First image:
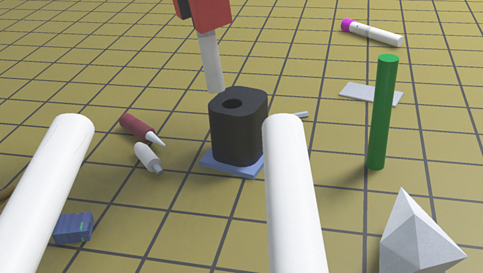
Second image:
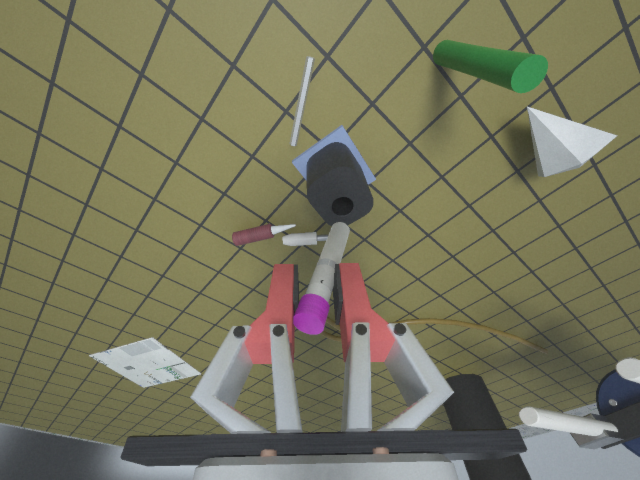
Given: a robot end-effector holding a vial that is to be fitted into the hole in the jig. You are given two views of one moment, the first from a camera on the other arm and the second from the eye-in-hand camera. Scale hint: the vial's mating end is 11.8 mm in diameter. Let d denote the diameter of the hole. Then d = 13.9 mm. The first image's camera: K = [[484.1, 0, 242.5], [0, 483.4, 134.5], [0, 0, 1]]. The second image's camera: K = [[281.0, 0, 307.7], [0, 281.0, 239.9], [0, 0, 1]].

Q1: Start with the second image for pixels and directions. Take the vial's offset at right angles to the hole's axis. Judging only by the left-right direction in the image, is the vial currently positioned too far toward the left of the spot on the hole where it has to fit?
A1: Yes
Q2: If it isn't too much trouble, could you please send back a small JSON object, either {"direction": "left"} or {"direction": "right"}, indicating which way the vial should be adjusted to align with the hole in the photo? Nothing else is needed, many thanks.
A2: {"direction": "right"}
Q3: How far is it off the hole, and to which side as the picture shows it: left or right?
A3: 4 mm to the left
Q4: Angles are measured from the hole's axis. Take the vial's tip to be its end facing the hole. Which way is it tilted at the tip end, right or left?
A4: right
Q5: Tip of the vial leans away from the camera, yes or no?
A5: Yes
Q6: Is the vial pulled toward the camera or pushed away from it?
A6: pushed
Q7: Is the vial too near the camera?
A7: No
